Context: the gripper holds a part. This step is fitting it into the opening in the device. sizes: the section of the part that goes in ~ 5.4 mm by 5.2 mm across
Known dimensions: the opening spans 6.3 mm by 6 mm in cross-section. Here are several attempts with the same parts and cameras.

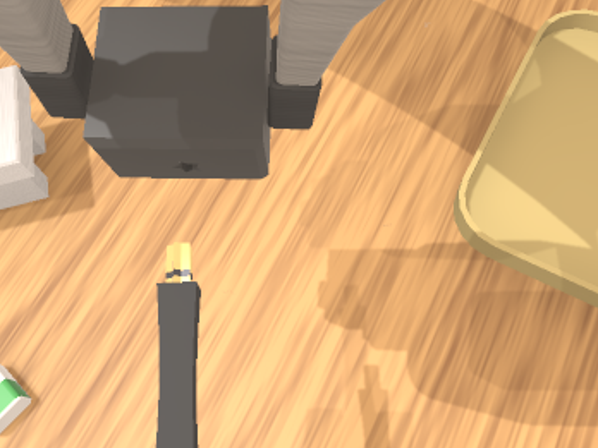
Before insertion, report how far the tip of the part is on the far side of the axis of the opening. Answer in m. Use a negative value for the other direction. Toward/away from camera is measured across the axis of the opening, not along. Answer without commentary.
0.0047
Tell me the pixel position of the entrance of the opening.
[187, 167]
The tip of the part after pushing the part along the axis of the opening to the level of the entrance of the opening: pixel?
[185, 174]
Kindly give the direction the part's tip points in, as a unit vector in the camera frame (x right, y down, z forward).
[-0.04, -0.93, 0.36]

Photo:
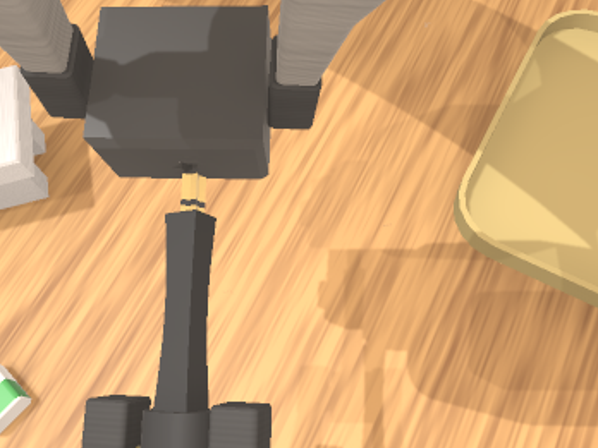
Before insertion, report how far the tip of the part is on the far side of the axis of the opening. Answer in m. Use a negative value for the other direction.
0.0050
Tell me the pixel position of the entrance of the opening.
[187, 167]
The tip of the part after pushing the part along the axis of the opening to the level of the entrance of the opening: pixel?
[193, 175]
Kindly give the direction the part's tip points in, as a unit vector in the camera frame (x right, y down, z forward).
[0.01, -0.96, 0.26]

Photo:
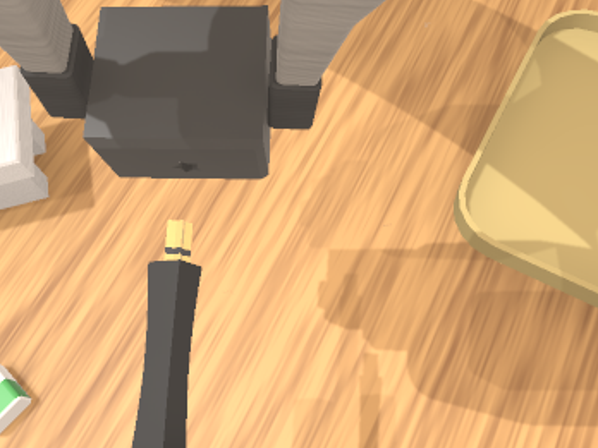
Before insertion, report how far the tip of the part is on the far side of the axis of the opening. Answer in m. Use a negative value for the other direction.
0.0034
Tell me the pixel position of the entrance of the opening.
[187, 167]
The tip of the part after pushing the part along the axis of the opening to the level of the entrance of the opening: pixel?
[183, 172]
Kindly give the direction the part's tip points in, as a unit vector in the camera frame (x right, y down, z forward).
[0.04, -0.96, 0.28]

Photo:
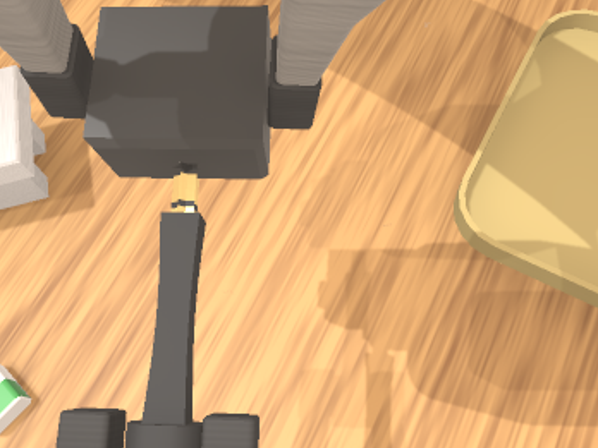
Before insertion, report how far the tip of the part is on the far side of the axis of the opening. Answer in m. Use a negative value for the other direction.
0.0000
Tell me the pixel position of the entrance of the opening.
[187, 167]
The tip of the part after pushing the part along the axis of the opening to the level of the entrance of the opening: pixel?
[187, 167]
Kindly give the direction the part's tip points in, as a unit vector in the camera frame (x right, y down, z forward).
[0.03, -0.96, 0.28]

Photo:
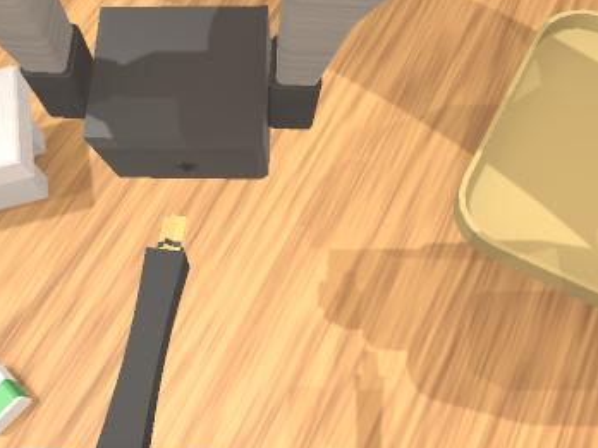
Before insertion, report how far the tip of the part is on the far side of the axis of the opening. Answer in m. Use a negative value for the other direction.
0.0041
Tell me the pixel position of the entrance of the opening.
[187, 167]
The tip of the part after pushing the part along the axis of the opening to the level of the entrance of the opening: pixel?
[181, 173]
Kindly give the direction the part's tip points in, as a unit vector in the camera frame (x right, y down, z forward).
[0.12, -0.86, 0.49]

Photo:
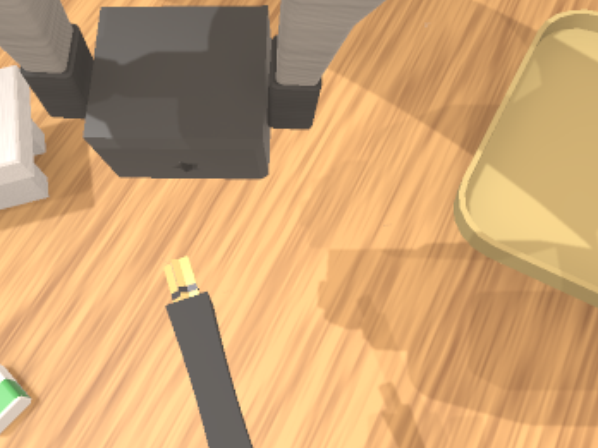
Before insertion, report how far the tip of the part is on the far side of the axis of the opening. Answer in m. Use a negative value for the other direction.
-0.0040
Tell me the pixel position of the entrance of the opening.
[187, 167]
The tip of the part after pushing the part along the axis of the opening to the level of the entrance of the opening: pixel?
[185, 160]
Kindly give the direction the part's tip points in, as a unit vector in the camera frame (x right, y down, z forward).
[-0.32, -0.84, 0.43]

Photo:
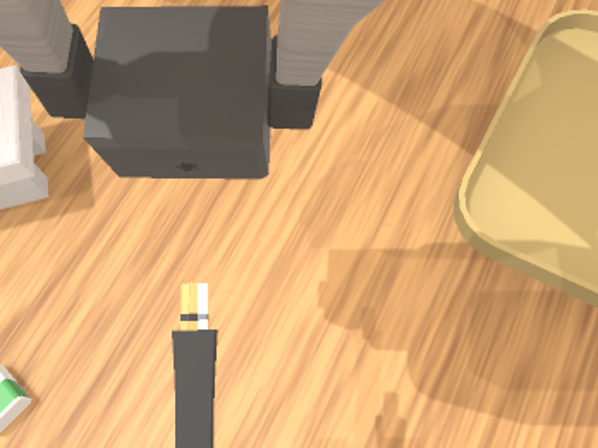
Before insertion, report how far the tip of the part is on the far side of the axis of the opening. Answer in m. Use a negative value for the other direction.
-0.0022
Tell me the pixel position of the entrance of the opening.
[187, 167]
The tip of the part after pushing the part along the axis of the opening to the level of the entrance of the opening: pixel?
[204, 164]
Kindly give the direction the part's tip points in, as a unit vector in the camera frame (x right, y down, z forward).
[-0.02, -0.98, 0.21]

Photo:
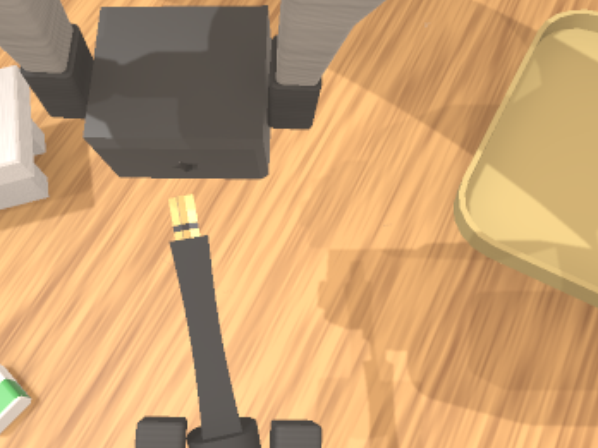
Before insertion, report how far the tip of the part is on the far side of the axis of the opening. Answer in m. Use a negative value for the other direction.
0.0009
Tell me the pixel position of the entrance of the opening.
[187, 167]
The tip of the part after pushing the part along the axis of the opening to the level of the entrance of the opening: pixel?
[184, 168]
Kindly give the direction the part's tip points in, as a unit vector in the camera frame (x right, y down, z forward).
[-0.18, -0.98, 0.05]
